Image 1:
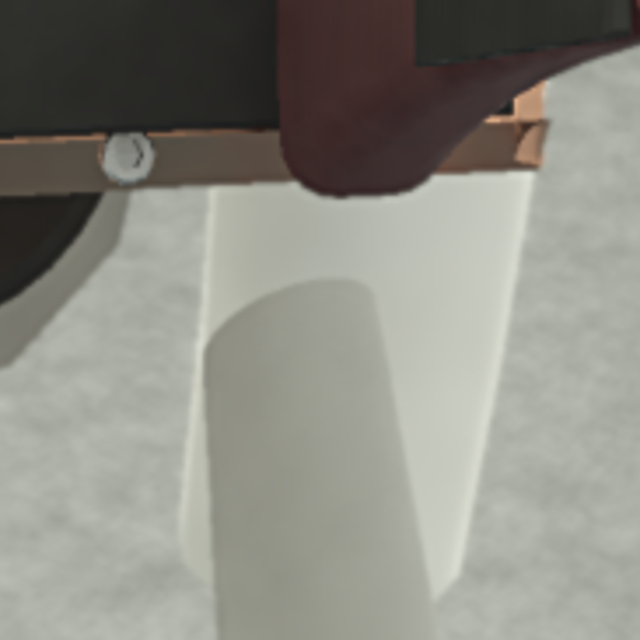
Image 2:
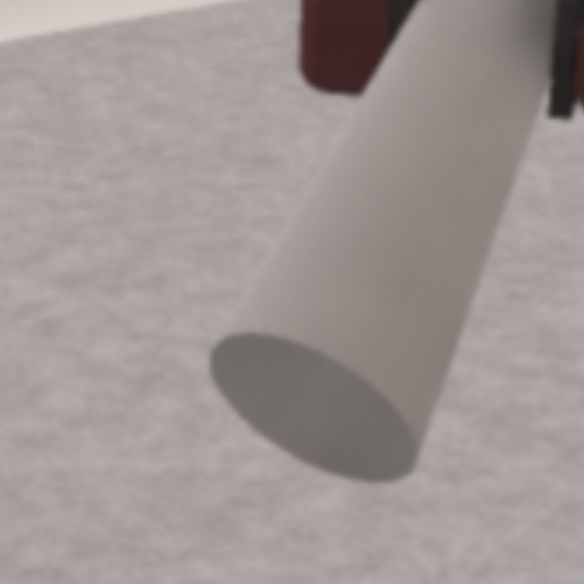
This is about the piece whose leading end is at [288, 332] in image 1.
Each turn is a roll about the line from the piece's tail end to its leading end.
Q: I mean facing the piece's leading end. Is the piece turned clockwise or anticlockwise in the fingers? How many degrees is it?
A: clockwise, 26°
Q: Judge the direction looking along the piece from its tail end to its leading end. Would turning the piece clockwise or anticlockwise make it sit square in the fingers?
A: clockwise
